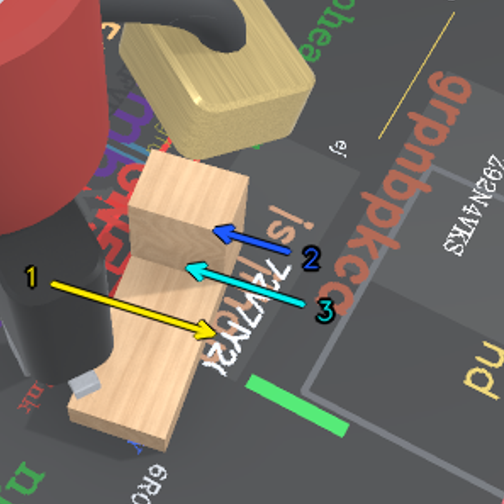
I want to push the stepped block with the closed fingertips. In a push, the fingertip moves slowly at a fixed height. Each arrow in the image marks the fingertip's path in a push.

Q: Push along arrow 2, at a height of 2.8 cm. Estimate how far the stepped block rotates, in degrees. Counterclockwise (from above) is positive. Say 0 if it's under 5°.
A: 20
